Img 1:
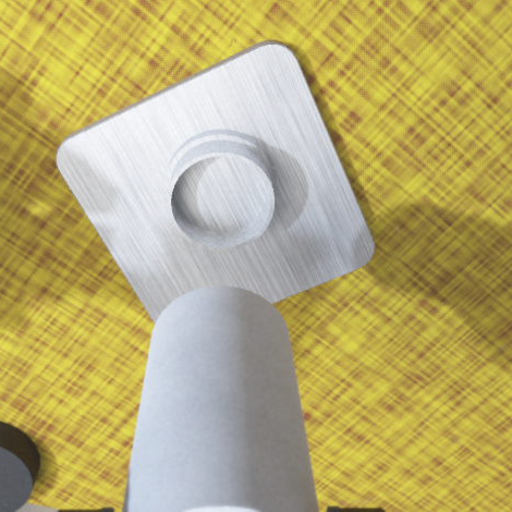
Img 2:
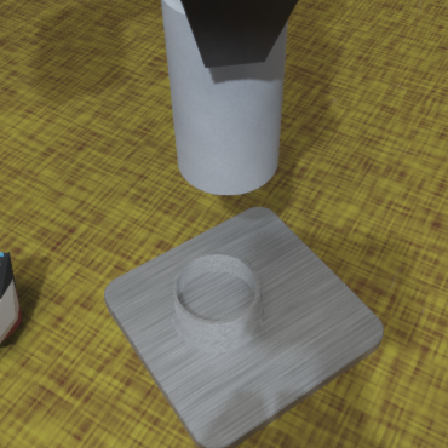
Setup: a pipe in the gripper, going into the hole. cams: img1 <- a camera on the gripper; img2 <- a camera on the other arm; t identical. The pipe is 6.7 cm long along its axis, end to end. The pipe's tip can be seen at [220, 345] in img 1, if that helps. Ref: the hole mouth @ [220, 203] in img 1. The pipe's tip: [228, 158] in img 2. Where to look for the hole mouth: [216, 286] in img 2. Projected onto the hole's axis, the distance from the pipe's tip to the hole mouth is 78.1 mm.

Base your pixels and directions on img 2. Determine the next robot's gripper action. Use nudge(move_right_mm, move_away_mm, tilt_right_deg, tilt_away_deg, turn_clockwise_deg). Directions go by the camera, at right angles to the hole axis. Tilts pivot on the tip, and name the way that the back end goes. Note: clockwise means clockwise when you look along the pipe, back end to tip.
nudge(-6.4, -0.7, 0, 0, 0)

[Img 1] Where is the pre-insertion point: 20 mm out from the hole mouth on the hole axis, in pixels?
[220, 226]

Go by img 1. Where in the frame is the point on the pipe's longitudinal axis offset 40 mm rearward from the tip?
[220, 465]

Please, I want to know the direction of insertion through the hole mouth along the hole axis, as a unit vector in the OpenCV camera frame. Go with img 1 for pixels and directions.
[-0.01, -0.42, 0.91]

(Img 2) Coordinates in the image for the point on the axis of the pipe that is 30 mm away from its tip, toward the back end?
[226, 90]

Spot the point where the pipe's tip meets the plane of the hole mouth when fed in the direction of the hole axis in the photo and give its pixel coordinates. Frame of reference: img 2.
[230, 284]

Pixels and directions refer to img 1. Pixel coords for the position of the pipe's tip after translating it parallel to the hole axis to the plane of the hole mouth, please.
[220, 219]

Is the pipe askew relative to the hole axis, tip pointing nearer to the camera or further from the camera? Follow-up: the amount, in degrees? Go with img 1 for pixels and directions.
0°

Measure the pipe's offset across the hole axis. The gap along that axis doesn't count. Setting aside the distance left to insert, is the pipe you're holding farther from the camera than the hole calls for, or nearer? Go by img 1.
Farther

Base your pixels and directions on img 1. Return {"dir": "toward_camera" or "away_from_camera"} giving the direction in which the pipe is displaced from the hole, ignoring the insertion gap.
{"dir": "away_from_camera"}
